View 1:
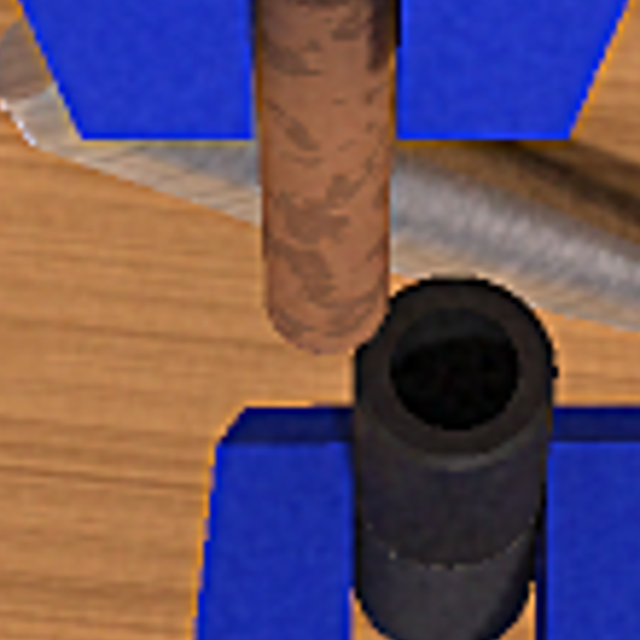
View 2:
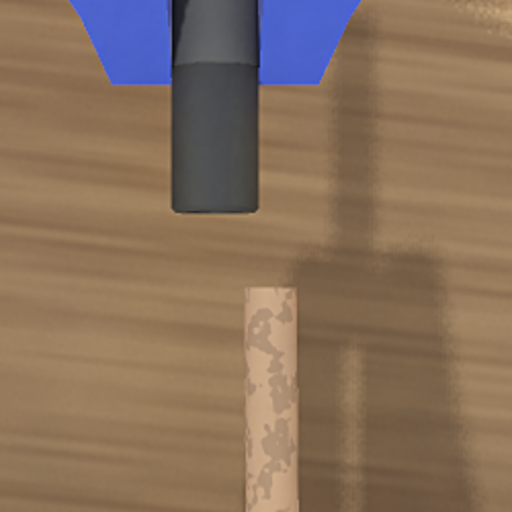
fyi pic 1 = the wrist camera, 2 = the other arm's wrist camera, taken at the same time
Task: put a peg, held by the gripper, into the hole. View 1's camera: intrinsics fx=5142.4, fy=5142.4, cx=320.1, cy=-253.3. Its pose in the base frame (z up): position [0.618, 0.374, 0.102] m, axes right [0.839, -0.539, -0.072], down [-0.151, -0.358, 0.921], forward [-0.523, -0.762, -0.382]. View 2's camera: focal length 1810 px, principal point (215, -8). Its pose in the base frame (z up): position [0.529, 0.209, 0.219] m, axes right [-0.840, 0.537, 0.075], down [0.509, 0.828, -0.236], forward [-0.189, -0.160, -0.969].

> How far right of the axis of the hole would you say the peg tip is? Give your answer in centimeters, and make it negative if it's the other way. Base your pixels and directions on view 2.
0.53
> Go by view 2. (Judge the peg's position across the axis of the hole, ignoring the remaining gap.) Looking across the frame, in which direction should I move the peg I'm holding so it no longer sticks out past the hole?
To the left.
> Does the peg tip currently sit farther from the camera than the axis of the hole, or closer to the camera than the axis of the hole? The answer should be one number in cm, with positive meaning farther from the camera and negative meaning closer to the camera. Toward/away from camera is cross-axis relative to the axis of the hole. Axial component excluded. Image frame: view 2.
0.07
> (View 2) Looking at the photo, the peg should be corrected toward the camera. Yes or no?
Yes
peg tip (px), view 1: (326, 295)
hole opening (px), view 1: (454, 368)
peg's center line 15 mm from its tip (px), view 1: (325, 158)
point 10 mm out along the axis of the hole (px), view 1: (460, 284)
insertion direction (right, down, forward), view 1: [0.00, 0.44, 0.90]
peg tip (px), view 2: (270, 288)
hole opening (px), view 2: (215, 212)
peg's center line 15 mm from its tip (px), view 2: (271, 448)
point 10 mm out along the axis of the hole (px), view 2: (215, 317)
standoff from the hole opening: 0.72 cm
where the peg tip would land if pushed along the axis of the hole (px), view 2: (270, 212)
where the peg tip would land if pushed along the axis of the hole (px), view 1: (326, 355)
